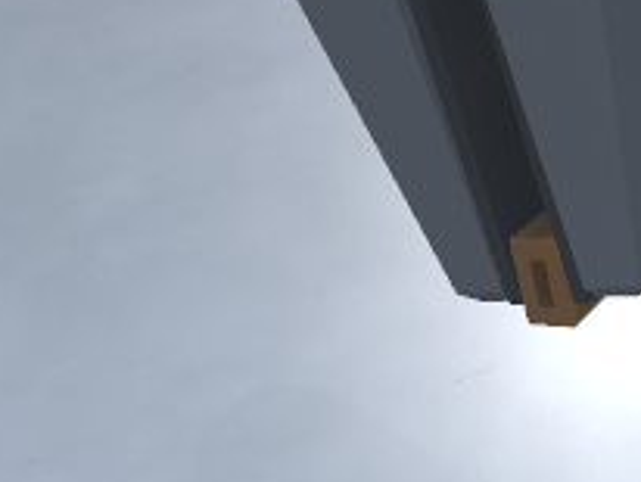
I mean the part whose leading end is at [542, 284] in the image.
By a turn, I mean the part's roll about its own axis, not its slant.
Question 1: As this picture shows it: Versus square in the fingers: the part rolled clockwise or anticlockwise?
clockwise
